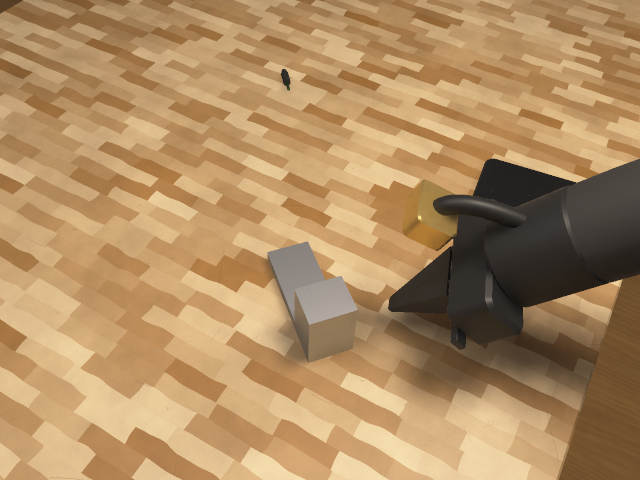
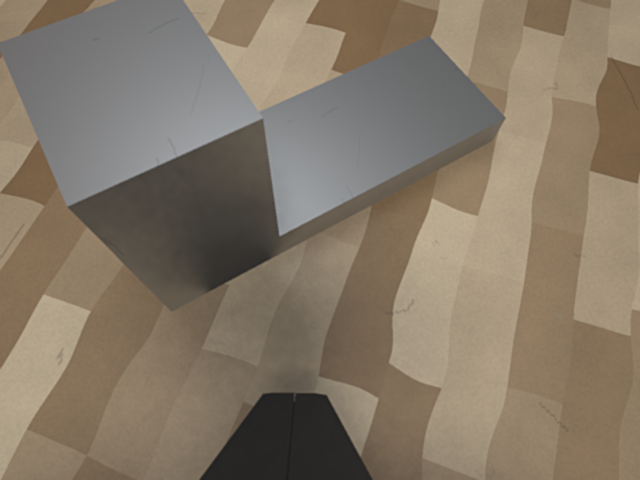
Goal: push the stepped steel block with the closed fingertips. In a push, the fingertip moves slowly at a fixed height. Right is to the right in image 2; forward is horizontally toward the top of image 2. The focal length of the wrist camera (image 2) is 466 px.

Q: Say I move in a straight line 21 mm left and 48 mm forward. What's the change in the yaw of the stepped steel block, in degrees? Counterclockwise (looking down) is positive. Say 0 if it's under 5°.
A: -11
